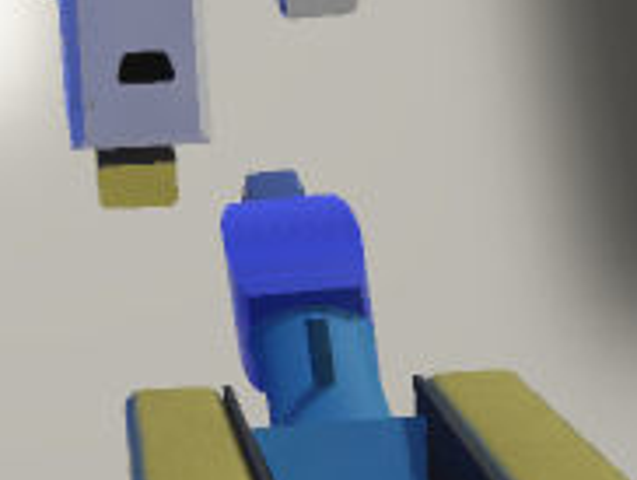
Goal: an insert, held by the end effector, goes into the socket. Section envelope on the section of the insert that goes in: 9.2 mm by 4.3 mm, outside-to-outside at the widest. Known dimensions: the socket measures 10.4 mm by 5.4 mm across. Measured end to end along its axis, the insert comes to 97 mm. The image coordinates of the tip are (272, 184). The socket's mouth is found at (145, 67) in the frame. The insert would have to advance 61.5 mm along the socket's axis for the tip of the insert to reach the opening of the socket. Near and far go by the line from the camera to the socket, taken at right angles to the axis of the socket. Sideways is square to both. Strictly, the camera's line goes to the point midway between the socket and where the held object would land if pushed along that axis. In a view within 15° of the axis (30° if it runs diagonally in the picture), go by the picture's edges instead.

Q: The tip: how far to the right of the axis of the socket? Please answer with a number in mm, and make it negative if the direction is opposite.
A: +9.5
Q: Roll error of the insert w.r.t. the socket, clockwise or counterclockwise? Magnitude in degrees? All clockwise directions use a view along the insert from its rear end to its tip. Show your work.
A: Across its tip, its midline runs from (242, 187) to (301, 181)
Matched to the socket, that would run from (242, 185) to (301, 184)
So it's rolled about 5° counterclockwise
Answer: counterclockwise, 5°
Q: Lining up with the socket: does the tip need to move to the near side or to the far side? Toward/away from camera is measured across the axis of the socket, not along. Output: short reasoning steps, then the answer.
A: Tip at (272, 184), socket at (145, 67)
Gap along the axis ≈ 61.5 mm
Pushed straight in, it lands at (209, 82)
Its miss has a component of 42.6 px to the far side
Scale that way ≈ 5.19 px/mm
Offset = 42.6 / 5.19 = 8.2 mm
Answer: near side
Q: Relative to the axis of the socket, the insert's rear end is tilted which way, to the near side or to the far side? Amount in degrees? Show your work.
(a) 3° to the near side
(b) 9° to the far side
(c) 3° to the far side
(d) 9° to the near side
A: Tip at (272, 184)
50 mm back along its center line: (318, 371)
If it were straight, that would be at (360, 329)
The difference has a component of 21.1 px to the far side
At about 9.05 px/mm, that's 21.1 / 9.05 = 2.3 mm
Its rear end leans asin(2.3 / 50) = 3° that way, so its tip points to the near side
Answer: c
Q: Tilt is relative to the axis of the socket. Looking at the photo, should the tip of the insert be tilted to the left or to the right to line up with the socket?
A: To the left.
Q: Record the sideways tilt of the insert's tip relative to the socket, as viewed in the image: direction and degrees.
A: Right, 7°
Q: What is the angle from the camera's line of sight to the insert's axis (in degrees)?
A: 24°
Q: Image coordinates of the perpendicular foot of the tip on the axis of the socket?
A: (188, 164)
